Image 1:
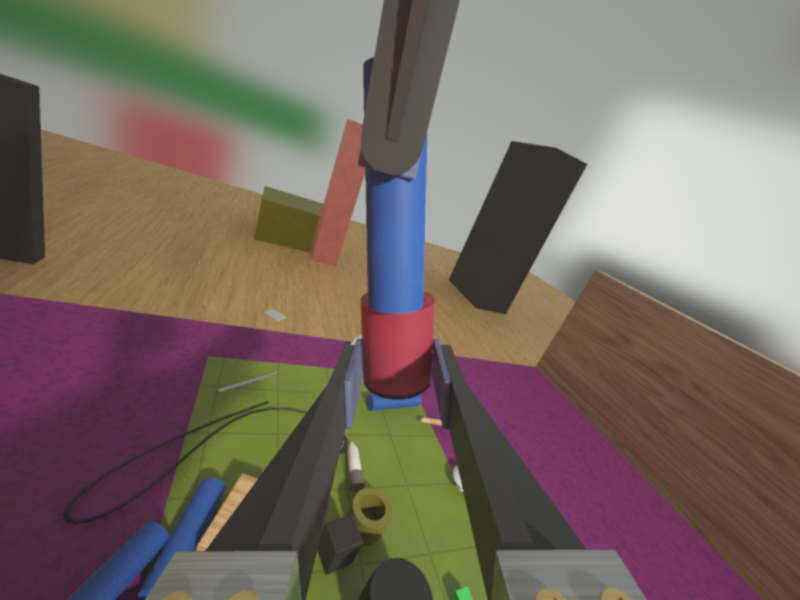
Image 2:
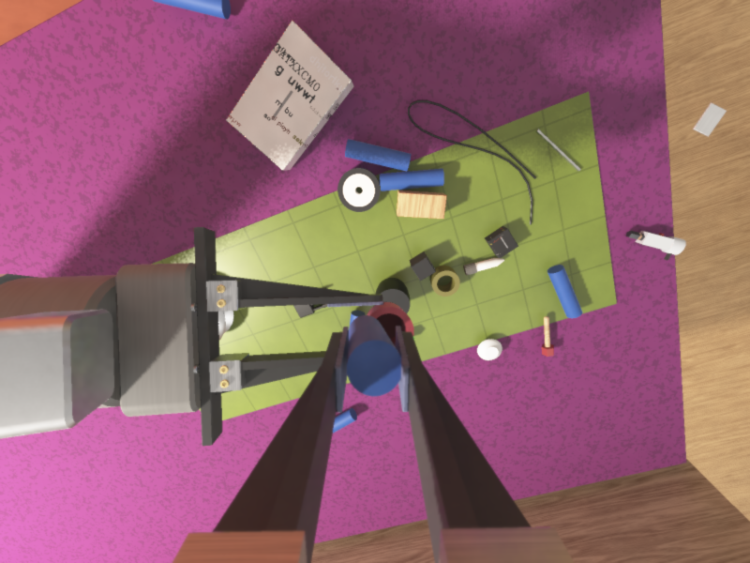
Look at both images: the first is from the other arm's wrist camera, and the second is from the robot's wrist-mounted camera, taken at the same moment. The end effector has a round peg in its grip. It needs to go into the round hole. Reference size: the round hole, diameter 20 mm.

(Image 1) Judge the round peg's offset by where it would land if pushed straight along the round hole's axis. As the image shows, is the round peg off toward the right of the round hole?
No
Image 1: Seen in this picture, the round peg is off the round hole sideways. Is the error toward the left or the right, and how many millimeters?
Toward the left, 0.7 mm
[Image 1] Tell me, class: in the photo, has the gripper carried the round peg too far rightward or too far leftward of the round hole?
It has carried it too far leftward.
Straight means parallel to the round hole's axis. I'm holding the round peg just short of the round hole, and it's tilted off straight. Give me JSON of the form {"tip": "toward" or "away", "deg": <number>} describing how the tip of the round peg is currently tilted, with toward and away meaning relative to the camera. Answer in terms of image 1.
{"tip": "toward", "deg": 4}
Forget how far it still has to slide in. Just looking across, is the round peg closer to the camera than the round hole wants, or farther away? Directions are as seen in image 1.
closer
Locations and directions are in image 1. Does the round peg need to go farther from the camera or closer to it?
Farther from the camera, by 12.8 mm.
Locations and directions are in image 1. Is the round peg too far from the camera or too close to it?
Too close to the camera, by 12.8 mm.
